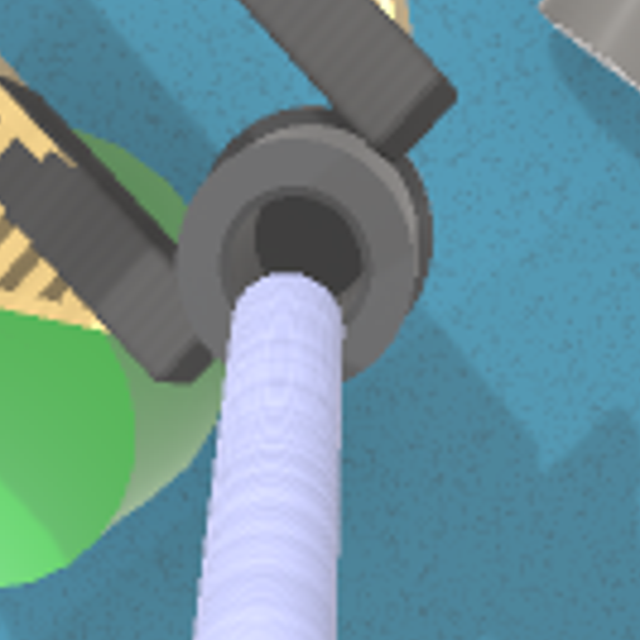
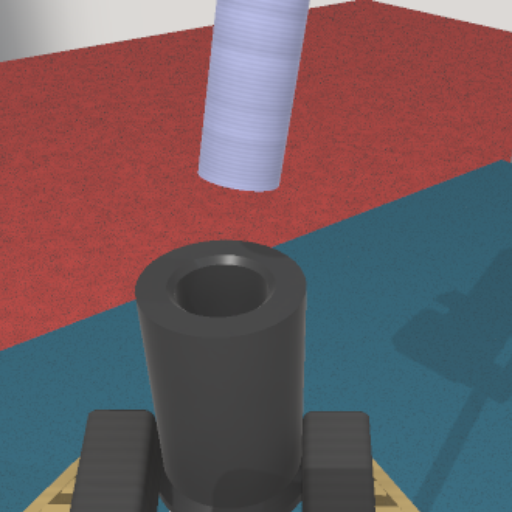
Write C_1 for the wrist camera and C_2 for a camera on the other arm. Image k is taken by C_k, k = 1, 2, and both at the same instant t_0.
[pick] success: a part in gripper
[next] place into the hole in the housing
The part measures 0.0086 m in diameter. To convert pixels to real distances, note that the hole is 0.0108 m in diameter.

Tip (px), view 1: (287, 328)
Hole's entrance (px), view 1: (295, 268)
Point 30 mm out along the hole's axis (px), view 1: (270, 310)
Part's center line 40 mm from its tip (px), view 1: (269, 575)
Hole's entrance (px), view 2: (221, 284)
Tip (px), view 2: (238, 178)
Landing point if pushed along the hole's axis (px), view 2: (242, 272)
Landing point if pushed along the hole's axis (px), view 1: (296, 311)
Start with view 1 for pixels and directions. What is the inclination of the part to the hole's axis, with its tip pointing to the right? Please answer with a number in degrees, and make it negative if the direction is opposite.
-1
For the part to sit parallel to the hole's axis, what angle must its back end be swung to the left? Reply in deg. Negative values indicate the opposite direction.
1
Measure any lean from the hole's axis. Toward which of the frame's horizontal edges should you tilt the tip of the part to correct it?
Toward the bottom edge
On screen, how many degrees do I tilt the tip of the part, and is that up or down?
15°, down
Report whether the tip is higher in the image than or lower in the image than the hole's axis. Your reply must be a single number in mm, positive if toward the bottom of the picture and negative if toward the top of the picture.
3.3
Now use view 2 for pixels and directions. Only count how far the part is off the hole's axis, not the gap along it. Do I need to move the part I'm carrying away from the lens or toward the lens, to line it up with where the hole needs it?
I need to move it toward the lens.
